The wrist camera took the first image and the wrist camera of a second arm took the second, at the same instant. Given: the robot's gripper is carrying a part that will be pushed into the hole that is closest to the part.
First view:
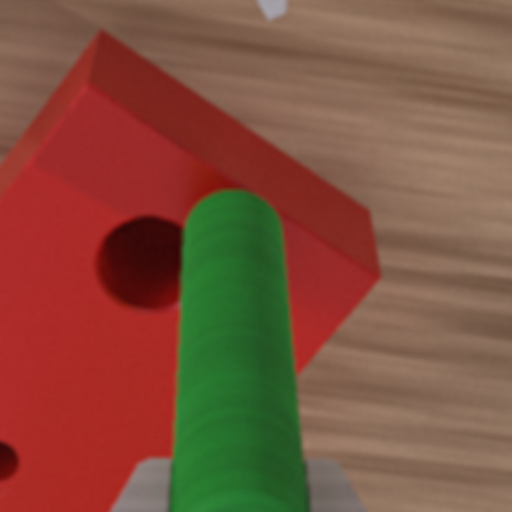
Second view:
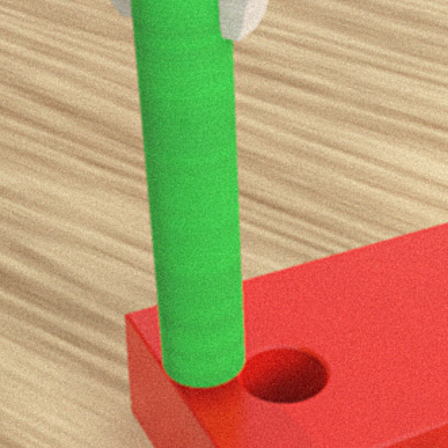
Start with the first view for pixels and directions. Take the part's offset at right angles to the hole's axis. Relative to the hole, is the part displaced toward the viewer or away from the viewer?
Toward the viewer
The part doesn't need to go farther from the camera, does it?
Yes, it does.
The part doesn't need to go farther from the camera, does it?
Yes, it does.
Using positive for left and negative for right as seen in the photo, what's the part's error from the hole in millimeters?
-9 mm
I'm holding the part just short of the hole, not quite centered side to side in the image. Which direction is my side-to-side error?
Rightward.
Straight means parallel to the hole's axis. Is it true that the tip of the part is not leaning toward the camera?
Yes
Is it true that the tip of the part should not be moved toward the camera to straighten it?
No
